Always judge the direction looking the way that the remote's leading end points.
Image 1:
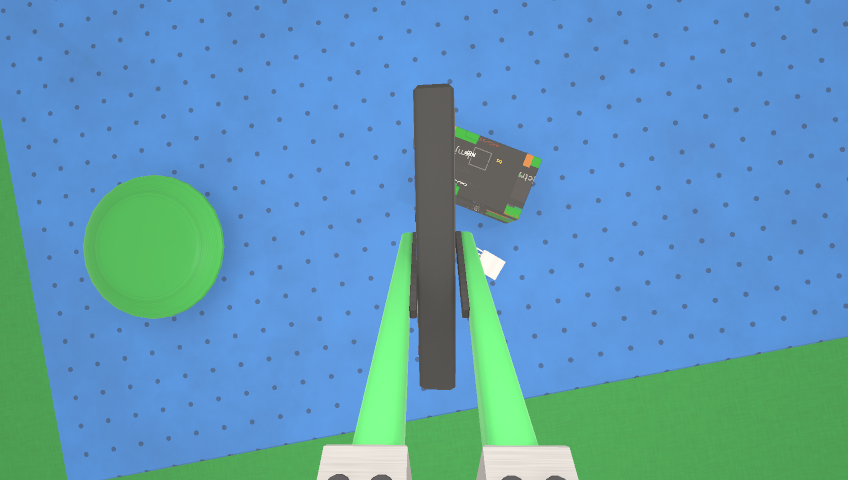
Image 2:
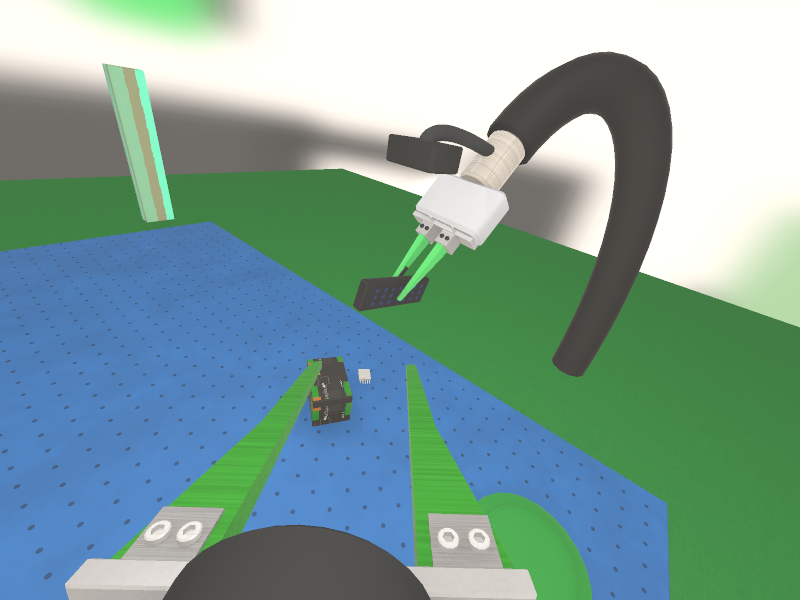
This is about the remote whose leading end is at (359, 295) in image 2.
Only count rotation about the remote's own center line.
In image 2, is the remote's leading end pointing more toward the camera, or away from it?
toward

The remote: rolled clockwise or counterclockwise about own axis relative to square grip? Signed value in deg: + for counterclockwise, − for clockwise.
4

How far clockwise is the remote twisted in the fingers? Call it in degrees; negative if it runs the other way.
-4
